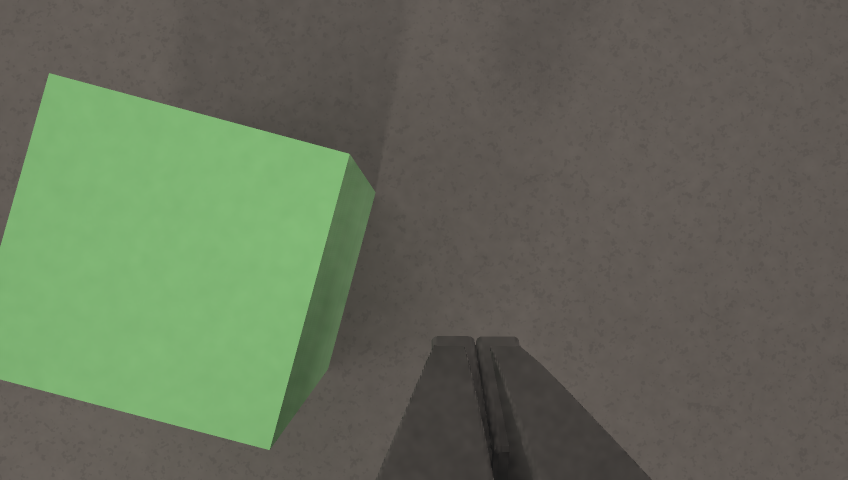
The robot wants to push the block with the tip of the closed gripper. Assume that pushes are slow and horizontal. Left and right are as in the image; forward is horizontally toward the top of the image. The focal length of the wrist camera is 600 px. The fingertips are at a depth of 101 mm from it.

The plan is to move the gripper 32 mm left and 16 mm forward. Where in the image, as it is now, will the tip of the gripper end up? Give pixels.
(280, 292)

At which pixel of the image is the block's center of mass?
(223, 258)

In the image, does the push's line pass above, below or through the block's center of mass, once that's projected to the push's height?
Through it

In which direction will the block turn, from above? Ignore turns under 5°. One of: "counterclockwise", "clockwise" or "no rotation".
no rotation

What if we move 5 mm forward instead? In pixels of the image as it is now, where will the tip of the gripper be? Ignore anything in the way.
(472, 356)

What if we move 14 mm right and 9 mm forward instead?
(554, 333)
